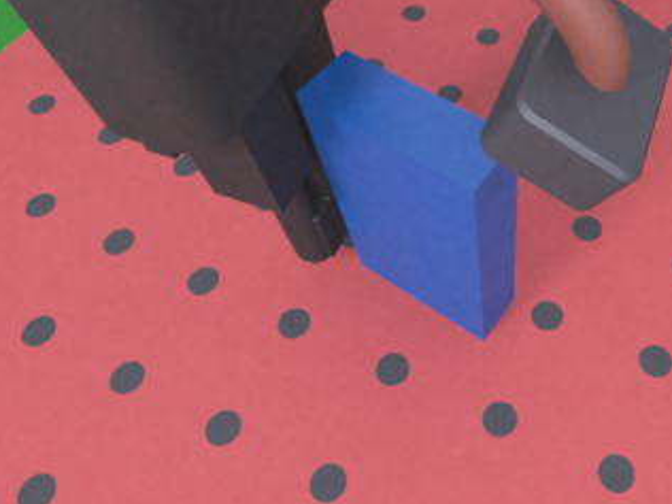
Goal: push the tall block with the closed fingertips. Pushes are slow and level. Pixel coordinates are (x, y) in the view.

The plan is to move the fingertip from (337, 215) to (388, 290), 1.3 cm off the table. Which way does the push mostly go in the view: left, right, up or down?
down

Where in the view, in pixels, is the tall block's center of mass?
(423, 214)

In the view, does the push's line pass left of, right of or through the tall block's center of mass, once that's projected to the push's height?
Left of it

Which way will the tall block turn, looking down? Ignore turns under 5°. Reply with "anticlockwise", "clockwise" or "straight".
anticlockwise
